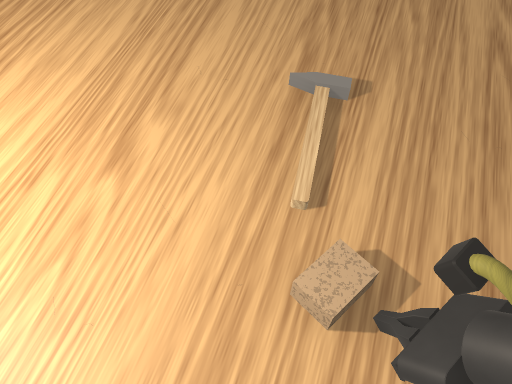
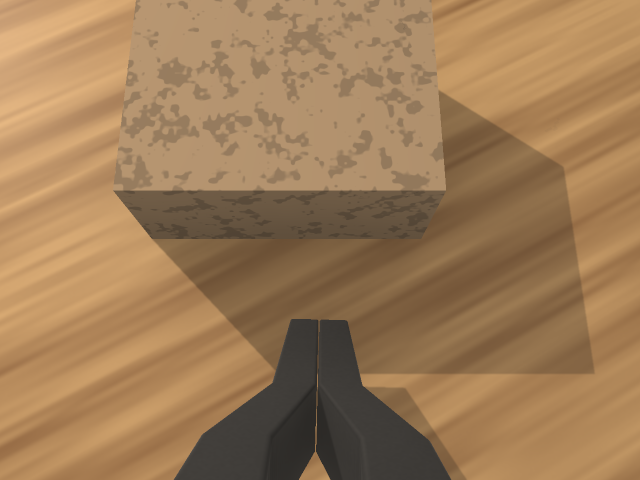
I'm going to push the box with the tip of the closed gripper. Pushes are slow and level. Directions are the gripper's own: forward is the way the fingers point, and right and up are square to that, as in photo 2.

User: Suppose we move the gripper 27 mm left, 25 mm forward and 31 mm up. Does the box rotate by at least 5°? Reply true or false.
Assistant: true
